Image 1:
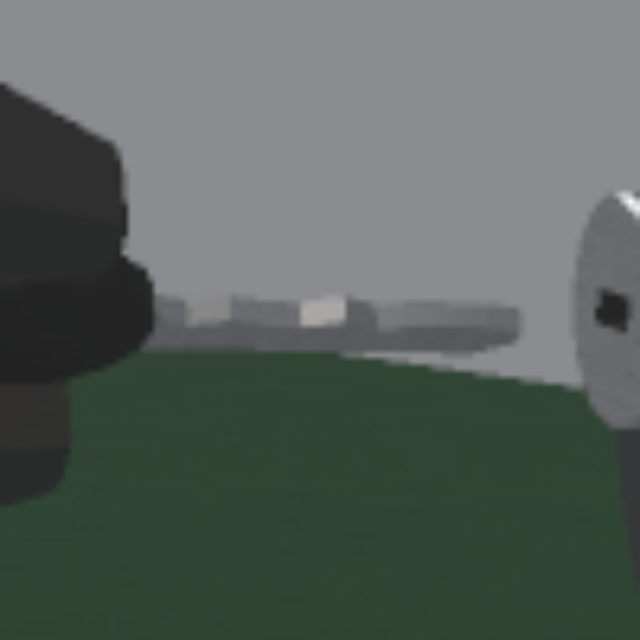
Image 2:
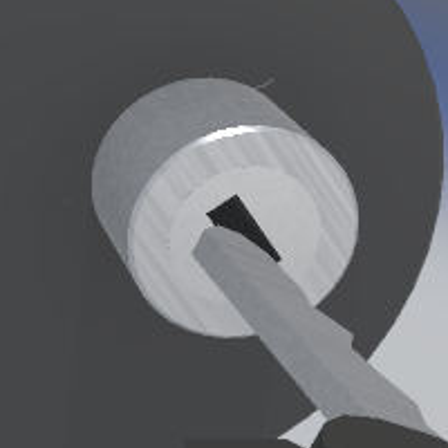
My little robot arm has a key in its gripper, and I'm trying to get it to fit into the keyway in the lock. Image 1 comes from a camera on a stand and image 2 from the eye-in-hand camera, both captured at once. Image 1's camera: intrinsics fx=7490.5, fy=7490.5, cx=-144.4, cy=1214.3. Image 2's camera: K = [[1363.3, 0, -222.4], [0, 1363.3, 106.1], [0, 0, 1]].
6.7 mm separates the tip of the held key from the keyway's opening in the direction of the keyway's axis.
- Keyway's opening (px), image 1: x=613, y=310
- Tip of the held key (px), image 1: x=517, y=326
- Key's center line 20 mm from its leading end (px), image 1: x=288, y=322
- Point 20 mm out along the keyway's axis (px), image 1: x=384, y=315
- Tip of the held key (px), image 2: x=223, y=241
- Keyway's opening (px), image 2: x=244, y=236
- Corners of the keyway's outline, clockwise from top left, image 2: x=205, y=213, x=236, y=193, x=282, y=259, x=251, y=278
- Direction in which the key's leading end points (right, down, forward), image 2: [-0.03, -0.29, 0.96]
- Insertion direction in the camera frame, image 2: [-0.01, -0.32, 0.95]
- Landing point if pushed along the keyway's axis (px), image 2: x=198, y=209
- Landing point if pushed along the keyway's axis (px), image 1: x=592, y=324
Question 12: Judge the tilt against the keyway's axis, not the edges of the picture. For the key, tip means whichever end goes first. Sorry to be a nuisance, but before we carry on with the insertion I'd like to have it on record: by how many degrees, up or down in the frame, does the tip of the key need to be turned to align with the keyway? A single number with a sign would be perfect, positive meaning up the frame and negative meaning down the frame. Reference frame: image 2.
+1.8°
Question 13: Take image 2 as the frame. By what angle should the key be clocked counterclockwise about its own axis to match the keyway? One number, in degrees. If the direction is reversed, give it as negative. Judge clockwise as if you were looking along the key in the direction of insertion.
-30.7
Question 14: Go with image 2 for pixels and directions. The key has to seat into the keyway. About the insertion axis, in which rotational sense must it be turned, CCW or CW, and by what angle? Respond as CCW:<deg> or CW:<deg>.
CW:30.7
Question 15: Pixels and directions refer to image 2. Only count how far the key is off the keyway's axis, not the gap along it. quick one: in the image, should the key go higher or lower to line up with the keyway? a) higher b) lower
b
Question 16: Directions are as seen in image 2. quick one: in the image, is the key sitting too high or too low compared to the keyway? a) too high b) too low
a
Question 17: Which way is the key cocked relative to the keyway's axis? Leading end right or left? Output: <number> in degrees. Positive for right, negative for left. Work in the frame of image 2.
-1.3
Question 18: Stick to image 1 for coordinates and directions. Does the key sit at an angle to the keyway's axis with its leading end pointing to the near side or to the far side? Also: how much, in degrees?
0.3° to the near side
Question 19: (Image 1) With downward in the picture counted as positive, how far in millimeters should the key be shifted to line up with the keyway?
-1.1 mm
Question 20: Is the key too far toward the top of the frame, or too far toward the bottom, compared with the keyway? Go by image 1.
Too far toward the bottom
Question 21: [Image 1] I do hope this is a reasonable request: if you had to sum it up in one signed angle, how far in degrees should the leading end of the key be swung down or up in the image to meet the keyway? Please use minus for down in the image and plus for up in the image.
+2.2°
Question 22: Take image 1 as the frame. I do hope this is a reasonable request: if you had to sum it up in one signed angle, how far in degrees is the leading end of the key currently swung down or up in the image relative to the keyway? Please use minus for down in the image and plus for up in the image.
-2.2°
